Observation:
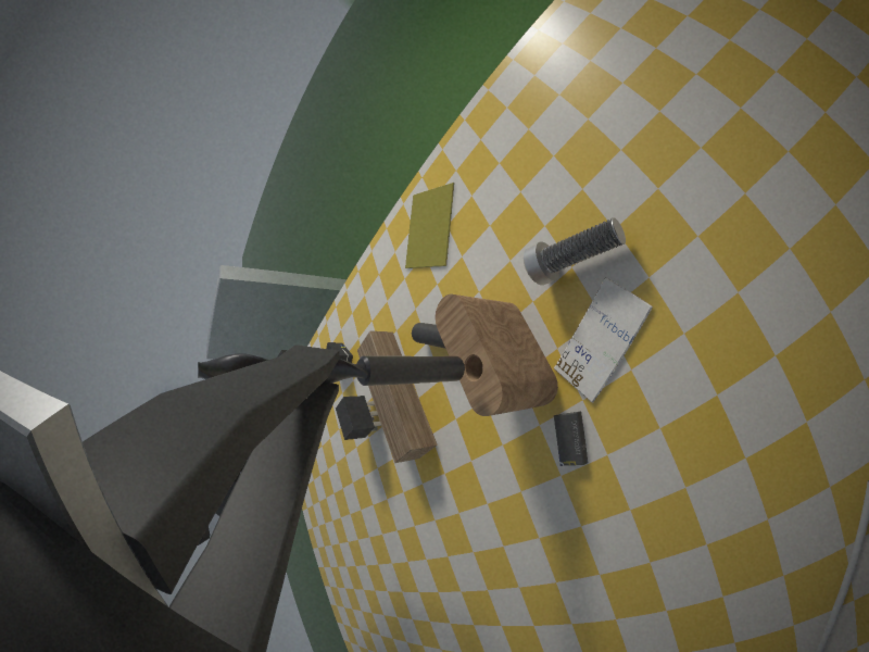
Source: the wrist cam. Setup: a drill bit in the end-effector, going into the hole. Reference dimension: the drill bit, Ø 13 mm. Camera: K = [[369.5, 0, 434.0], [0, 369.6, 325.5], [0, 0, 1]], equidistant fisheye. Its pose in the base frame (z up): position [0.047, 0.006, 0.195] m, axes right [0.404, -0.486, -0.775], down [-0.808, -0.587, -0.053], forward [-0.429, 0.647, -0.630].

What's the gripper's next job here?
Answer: It's lined up and straight, so guide it straight in.

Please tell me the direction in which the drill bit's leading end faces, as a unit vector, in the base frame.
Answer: [0.01, -0.01, -1.00]

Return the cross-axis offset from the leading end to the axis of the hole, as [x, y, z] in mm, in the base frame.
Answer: [0.0, 0.0, 0.0]
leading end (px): [457, 368]
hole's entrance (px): [473, 368]
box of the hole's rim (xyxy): [464, 355, 482, 380]
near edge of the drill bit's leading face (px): [464, 368]
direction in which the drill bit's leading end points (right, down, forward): [0.78, 0.05, 0.62]
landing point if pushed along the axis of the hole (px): [473, 368]
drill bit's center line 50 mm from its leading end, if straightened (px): [373, 370]
